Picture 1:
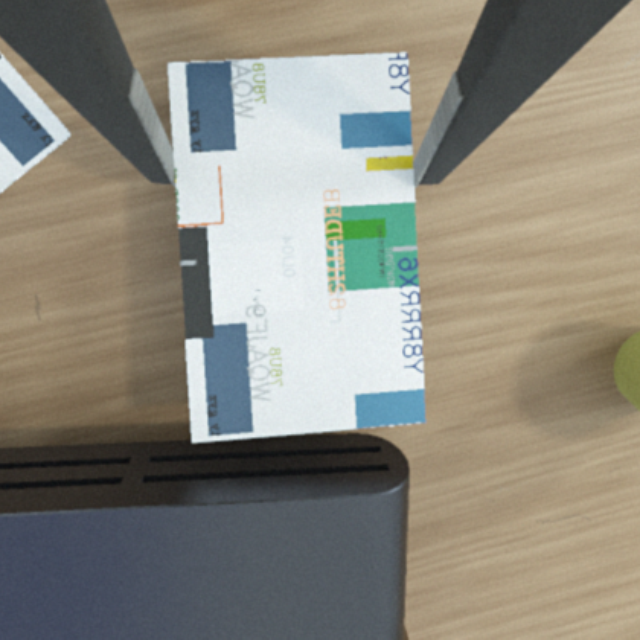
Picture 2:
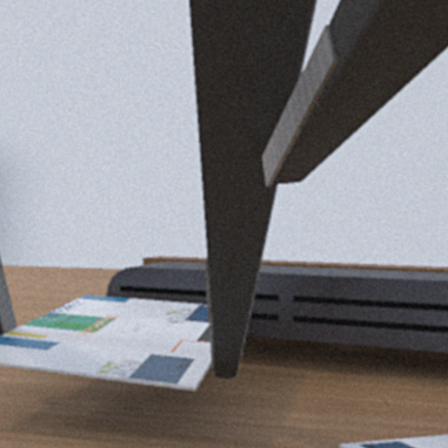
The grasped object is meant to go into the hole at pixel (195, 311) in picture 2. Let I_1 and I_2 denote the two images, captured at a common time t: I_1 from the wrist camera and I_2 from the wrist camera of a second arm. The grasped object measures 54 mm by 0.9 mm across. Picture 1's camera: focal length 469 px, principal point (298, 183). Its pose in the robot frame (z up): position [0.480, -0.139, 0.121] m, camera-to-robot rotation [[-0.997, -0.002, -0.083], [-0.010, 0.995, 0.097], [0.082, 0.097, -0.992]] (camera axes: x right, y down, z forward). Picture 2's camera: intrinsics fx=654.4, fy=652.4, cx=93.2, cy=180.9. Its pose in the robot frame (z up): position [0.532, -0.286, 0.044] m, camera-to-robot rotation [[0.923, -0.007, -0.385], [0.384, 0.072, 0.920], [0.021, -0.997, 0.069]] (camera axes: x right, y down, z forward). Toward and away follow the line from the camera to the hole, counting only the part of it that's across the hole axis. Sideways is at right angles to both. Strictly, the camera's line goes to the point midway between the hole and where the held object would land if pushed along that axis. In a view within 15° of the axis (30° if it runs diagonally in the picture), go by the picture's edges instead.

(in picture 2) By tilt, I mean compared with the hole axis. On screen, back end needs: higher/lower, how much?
Higher, 5°
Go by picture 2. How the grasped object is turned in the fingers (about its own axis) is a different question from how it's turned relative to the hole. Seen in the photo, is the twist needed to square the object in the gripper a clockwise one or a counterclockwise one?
It's a clockwise twist.
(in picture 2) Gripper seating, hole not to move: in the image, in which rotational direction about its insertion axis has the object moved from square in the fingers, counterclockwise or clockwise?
Counterclockwise
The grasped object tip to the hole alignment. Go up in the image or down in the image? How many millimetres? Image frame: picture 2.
7.0 mm down
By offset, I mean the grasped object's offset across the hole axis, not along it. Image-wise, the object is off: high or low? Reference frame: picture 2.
High
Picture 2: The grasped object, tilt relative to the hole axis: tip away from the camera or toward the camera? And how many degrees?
1° away
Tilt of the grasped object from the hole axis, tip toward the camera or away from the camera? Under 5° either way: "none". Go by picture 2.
none
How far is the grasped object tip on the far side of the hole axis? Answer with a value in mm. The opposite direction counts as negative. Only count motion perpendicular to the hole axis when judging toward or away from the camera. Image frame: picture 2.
7.6
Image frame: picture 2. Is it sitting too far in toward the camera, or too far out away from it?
Too far out away from it
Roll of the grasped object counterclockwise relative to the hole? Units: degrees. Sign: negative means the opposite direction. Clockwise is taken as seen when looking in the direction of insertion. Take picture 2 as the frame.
-2
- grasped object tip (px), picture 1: (310, 432)
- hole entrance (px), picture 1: (267, 454)
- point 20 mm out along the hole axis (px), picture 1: (267, 373)
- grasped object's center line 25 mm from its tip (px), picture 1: (304, 325)
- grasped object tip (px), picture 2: (161, 302)
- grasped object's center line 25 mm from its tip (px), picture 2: (142, 316)
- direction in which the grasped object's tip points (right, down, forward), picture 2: [0.33, 0.00, 0.94]
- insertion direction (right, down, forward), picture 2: [0.38, 0.07, 0.92]
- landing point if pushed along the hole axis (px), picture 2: (167, 300)
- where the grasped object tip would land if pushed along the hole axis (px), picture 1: (309, 461)
